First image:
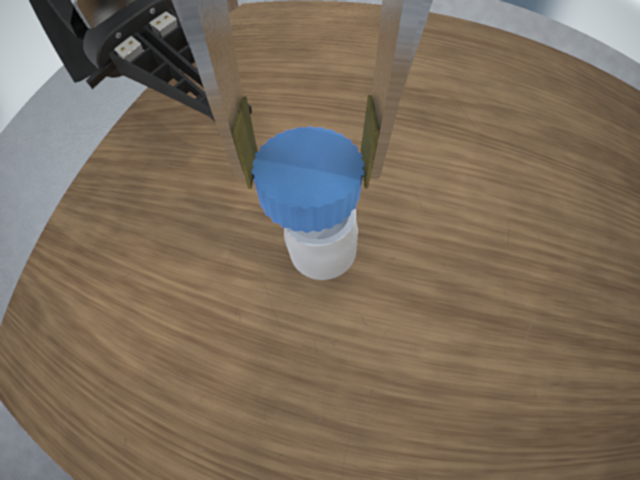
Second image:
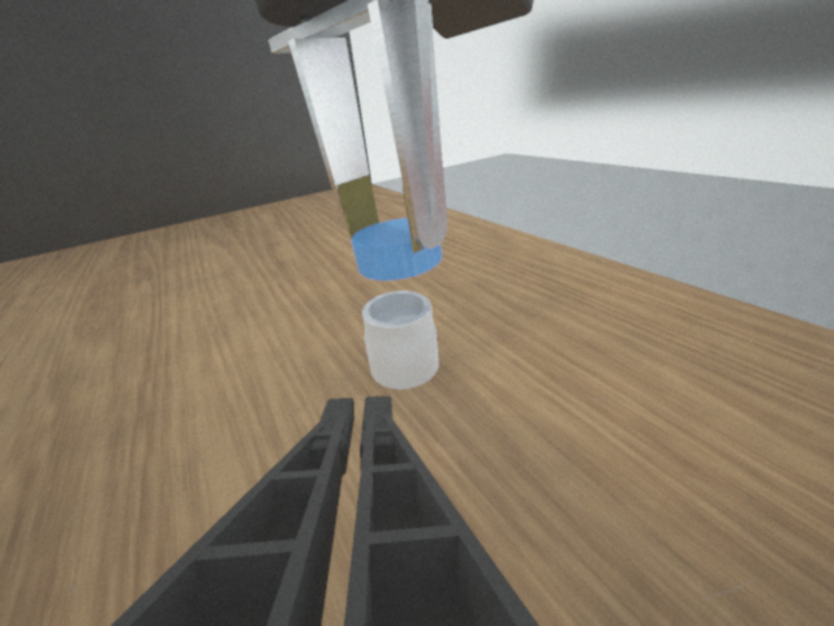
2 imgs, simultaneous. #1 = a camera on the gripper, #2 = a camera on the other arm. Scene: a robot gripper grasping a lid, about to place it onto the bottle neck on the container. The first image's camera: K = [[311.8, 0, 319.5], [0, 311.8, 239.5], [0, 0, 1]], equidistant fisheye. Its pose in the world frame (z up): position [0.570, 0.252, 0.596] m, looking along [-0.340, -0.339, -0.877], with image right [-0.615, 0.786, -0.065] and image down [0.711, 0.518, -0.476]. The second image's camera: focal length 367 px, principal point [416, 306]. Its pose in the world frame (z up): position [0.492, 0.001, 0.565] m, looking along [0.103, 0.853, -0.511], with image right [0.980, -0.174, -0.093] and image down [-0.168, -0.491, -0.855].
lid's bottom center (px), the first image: [308, 188]
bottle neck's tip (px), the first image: [318, 212]
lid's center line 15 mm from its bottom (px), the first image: [307, 166]
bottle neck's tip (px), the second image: [396, 307]
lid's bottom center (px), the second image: [400, 262]
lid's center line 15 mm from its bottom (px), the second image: [395, 236]
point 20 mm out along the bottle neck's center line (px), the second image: [392, 276]
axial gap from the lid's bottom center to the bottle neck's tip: 27.3 mm
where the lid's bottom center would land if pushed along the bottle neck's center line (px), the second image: [405, 304]
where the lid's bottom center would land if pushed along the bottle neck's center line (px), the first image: [313, 220]

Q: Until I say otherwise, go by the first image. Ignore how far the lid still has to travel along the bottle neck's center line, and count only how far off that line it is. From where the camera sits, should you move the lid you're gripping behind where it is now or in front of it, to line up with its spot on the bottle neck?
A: Behind

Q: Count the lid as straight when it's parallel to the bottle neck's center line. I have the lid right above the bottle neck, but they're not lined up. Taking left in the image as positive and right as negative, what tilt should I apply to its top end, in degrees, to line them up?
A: 4°

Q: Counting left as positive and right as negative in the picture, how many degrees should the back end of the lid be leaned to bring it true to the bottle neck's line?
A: 4°

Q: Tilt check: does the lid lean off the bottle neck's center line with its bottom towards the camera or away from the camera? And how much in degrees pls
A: 0°

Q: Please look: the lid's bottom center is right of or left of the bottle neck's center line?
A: left

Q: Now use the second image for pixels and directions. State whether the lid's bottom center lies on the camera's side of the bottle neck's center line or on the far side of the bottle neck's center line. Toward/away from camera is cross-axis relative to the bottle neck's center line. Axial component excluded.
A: far side
